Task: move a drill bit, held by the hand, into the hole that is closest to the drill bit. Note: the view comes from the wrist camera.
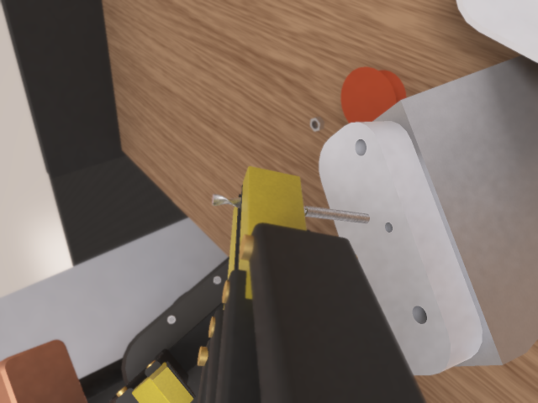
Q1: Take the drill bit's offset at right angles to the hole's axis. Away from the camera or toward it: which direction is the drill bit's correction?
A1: Away from the camera.
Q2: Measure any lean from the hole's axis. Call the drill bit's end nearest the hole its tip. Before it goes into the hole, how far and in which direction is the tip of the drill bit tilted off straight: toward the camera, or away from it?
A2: 3° toward the camera
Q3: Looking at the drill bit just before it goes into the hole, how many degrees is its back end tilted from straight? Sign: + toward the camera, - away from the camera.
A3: -3°
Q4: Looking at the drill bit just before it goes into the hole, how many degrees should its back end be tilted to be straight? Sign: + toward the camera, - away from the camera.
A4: +3°
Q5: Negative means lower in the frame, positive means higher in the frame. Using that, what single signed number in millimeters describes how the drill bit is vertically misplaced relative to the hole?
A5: +3.9 mm
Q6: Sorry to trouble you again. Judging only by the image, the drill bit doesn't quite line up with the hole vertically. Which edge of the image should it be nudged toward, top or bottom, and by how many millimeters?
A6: Bottom, 3.9 mm
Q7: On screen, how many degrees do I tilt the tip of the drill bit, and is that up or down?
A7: 15°, up
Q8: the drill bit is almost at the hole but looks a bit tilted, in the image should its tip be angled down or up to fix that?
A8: its tip should be angled up.
